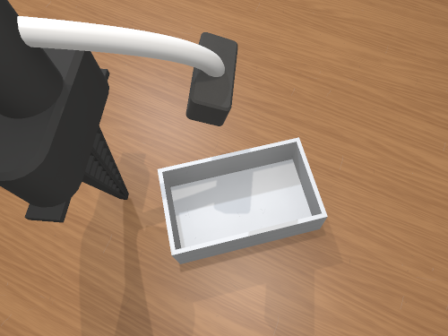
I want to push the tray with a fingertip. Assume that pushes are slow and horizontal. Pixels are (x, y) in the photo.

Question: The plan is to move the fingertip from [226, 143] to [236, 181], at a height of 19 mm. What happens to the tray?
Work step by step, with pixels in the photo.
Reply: In the photo, it goes mostly down.
The center of mass is at [240, 201].
The push's line passes through the center of mass.
Pushing down, through the center of mass, slides it with almost no turn.
Answer: It slides along with almost no turn.
